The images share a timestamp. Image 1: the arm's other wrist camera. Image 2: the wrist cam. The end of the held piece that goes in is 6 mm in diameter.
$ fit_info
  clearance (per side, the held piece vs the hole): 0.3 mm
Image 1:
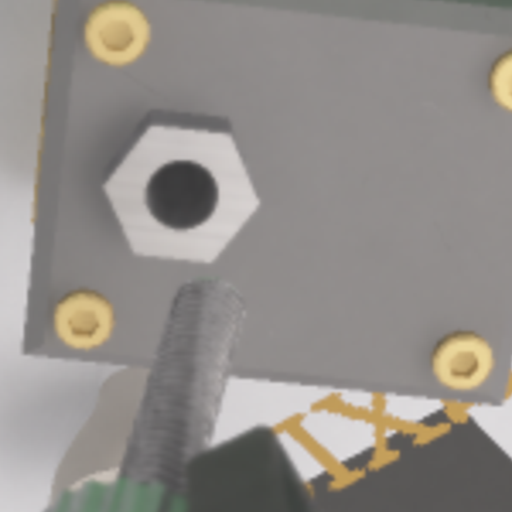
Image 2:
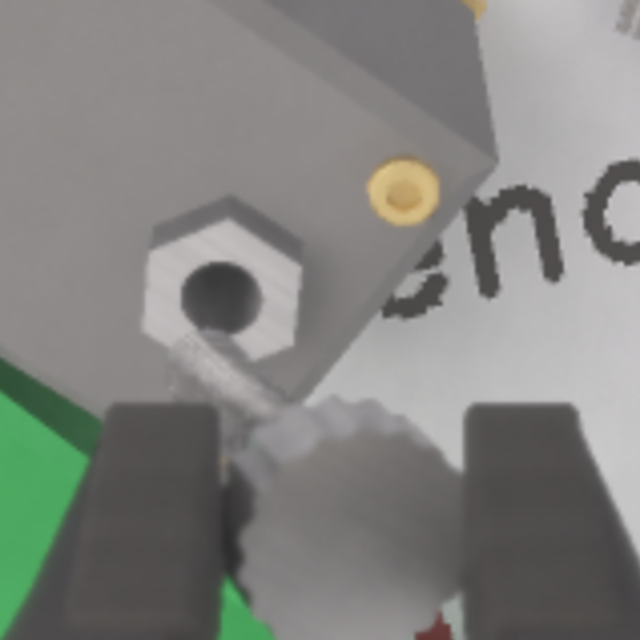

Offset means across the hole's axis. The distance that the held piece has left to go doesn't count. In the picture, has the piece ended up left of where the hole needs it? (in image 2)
Yes
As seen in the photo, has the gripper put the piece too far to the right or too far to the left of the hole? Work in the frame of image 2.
It has put it too far to the left.
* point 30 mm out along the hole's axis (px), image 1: (190, 329)
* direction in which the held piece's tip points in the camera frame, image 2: [-0.32, -0.27, 0.91]
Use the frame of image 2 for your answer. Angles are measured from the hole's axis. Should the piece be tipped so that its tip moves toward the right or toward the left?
Its tip should move toward the right.
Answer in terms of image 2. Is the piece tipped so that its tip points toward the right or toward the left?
Its tip points toward the left.
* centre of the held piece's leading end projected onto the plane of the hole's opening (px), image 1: (202, 225)
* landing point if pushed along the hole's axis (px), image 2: (217, 260)
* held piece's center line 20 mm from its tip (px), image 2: (288, 465)
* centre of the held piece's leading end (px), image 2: (204, 368)
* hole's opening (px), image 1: (181, 195)
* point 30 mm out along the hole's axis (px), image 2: (199, 494)
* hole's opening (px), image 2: (221, 299)
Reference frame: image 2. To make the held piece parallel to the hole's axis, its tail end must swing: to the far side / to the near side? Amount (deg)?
far side, 11°
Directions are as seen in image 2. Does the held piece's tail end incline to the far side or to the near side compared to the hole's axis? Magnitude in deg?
near side, 11°
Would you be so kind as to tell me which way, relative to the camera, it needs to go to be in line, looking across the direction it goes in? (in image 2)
Away from the camera
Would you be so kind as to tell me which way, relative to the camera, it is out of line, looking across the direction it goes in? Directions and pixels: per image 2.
Toward the camera
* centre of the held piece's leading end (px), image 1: (209, 304)
